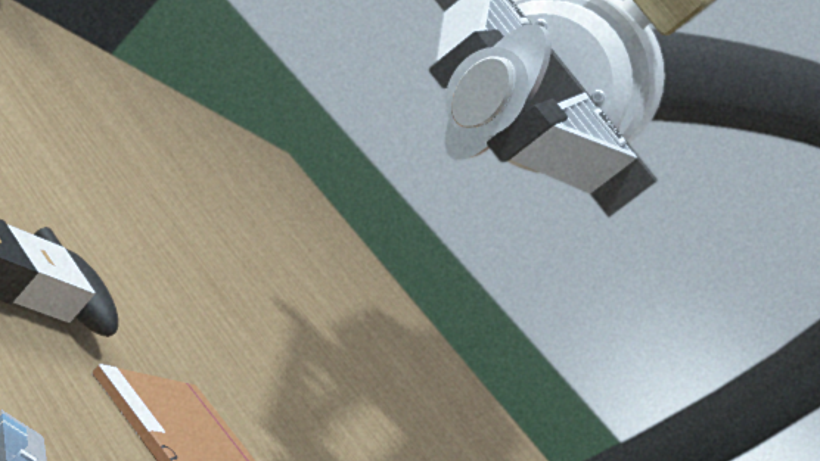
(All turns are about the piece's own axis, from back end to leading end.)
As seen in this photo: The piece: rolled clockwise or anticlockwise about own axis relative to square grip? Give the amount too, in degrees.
anticlockwise, 18°
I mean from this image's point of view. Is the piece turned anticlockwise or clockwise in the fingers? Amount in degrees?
anticlockwise, 18°
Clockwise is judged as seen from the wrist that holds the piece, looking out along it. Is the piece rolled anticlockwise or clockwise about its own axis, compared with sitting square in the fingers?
clockwise
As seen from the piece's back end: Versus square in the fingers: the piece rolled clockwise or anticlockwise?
clockwise
